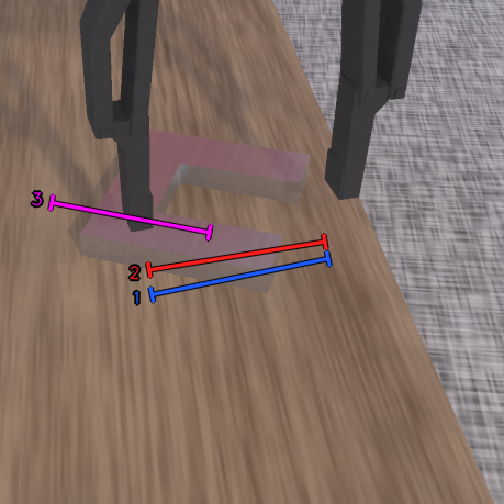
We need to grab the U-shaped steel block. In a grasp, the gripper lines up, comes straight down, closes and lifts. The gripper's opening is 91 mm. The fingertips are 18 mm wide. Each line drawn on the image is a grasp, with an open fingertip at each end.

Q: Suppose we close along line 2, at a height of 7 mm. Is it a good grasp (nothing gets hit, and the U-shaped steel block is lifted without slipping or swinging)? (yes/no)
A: no
